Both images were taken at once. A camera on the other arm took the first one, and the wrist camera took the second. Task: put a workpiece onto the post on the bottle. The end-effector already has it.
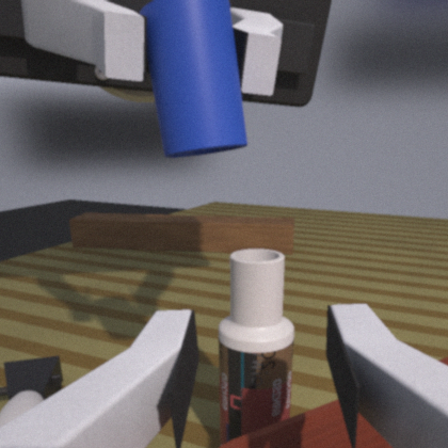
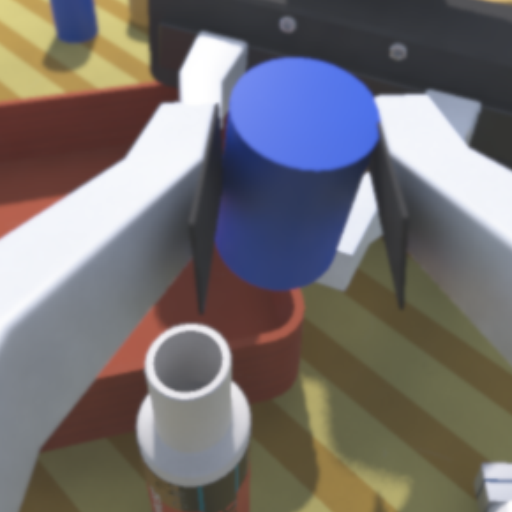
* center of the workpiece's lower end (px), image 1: (206, 151)
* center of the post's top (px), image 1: (257, 255)
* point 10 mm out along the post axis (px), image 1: (257, 220)
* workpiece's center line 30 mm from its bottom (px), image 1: (185, 11)
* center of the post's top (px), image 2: (188, 360)
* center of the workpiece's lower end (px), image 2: (276, 235)
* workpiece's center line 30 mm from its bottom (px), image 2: (305, 111)
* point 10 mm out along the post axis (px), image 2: (185, 328)
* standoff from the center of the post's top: 28.3 mm
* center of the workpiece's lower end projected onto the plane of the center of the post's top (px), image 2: (272, 335)
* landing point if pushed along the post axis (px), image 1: (209, 264)
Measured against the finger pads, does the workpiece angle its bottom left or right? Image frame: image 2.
left
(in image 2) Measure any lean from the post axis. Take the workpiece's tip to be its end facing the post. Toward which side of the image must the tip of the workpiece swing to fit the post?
Right
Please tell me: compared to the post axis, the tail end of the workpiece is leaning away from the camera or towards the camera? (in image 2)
towards
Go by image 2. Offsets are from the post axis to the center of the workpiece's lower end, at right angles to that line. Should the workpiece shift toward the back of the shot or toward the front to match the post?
Toward the front
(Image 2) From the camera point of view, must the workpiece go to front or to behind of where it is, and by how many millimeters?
To front, 4.4 mm
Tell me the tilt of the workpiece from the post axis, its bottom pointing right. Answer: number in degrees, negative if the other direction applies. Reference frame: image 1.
8.0
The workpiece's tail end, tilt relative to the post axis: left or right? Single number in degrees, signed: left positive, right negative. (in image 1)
8.0
